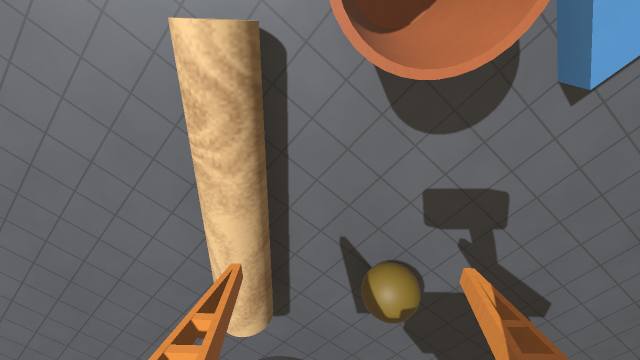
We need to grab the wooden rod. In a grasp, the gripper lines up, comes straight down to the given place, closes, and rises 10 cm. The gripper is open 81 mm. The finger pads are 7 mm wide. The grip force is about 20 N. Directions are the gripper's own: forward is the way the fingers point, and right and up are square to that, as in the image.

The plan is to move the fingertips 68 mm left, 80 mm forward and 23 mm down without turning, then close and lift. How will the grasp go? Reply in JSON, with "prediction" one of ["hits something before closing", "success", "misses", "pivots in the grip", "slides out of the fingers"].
{"prediction": "success"}
